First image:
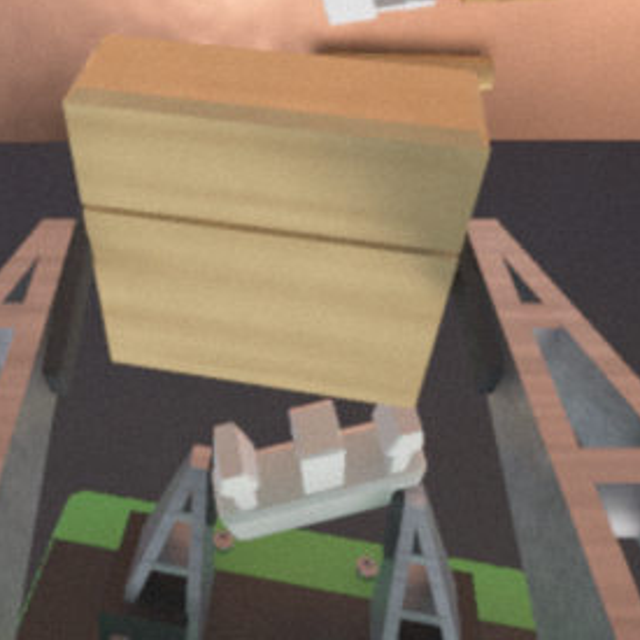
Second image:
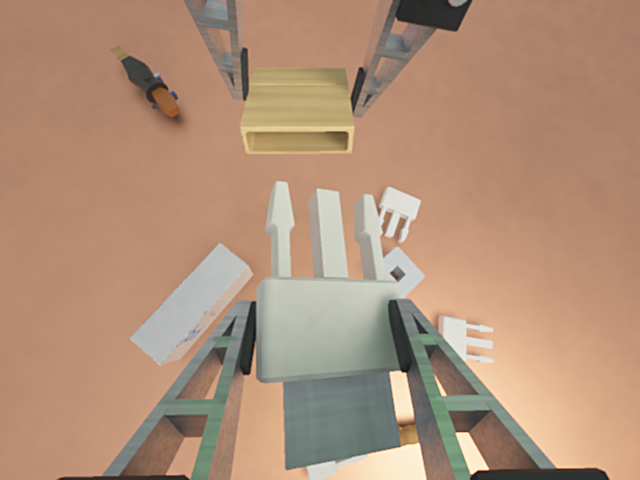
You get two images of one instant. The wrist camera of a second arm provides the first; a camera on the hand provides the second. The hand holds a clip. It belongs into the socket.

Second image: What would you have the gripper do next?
Swing the clip's back end 4° to the left and 14° nearer to the camera, pivoting on its leading end. Twist it 20° anticlockwise, as seen from its back end. Shift the clip 7.6 mm to the left and 2.0 mm nearer to the camera. Then guide it straight in.
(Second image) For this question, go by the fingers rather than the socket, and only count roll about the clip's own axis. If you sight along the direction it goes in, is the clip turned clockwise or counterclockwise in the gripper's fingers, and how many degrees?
Clockwise, 20 degrees
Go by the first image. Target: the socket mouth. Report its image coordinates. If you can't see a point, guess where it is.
[265, 346]
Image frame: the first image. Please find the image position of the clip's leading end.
[316, 429]
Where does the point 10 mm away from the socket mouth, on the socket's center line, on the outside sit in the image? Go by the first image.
[263, 390]
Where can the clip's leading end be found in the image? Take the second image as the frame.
[323, 195]
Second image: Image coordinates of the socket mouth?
[297, 141]
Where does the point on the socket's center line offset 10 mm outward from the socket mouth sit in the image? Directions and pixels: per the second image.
[297, 161]
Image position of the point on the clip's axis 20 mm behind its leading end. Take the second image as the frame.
[329, 262]
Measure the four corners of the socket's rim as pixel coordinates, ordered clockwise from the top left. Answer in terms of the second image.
[244, 131], [349, 131], [347, 151], [249, 151]
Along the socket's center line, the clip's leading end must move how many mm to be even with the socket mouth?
21.9 mm
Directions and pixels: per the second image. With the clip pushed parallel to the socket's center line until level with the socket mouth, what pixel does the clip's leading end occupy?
[321, 147]
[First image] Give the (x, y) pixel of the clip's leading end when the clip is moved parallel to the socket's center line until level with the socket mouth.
[328, 340]
